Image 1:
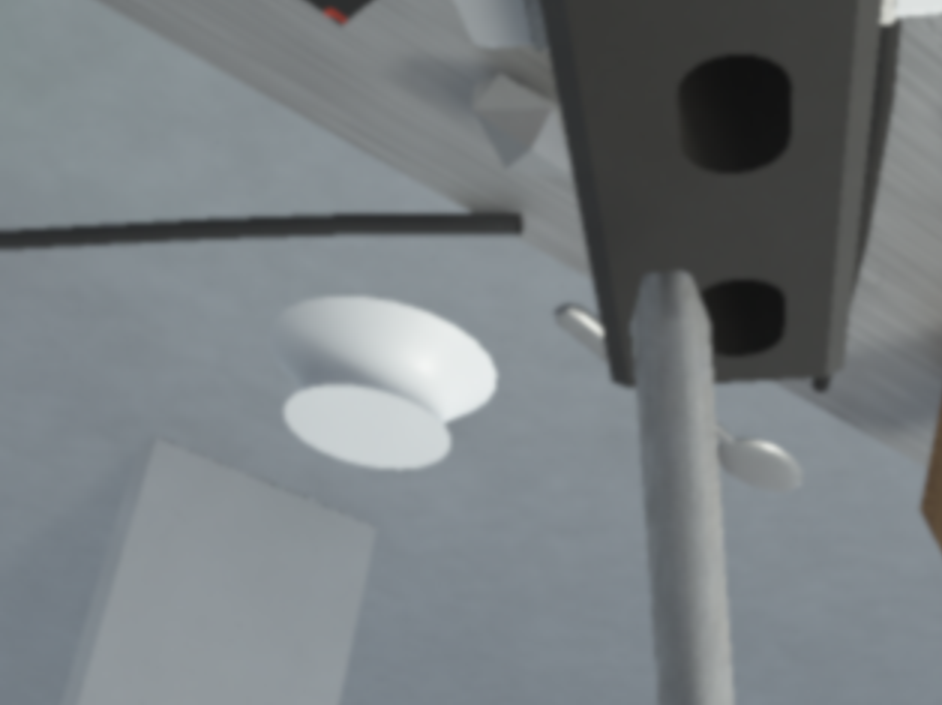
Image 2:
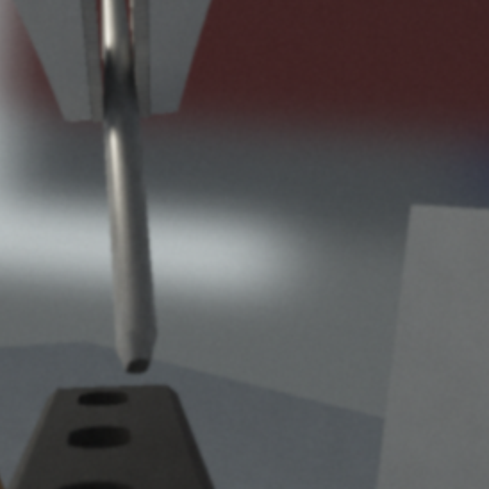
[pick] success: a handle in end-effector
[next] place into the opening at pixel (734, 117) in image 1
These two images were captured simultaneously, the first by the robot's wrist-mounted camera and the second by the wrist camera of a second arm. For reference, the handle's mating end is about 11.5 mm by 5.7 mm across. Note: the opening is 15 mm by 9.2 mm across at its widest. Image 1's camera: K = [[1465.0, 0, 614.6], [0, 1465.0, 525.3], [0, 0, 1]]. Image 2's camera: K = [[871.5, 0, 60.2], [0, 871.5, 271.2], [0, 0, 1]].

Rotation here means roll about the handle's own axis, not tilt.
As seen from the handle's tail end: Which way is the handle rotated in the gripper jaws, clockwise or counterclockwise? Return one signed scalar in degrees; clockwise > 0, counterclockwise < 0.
-8
